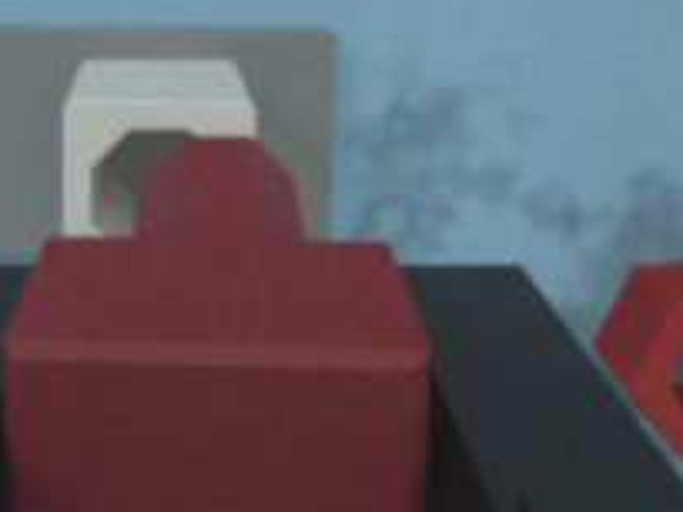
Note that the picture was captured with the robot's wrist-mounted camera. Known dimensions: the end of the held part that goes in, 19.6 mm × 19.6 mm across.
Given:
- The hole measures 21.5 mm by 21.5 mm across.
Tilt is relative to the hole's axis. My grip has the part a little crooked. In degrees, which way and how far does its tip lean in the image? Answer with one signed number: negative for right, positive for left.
-4°
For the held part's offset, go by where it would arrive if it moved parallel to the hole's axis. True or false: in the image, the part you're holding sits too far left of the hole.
False
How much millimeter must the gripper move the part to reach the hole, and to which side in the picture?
8.7 mm to the left
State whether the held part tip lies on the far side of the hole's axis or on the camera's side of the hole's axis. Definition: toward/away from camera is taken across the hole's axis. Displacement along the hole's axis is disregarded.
camera's side
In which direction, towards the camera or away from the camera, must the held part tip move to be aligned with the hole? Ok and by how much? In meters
away, 0.0047 m
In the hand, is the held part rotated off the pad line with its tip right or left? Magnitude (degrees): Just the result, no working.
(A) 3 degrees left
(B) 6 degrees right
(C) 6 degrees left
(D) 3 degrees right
D
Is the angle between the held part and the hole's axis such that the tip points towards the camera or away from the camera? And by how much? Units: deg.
towards, 2 degrees
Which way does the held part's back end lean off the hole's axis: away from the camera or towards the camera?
away
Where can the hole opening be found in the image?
(158, 195)
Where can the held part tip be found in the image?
(220, 204)
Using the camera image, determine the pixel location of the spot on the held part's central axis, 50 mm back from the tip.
(215, 420)
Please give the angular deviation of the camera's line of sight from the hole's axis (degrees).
18 degrees
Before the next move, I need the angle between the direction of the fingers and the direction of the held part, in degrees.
3 degrees
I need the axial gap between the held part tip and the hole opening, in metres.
0.0208 m
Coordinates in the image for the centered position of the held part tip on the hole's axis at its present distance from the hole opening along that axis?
(159, 244)
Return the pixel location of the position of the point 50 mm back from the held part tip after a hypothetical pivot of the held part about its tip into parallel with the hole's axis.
(256, 394)
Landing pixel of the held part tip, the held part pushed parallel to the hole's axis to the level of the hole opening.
(211, 161)
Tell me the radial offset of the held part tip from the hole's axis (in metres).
0.0099 m
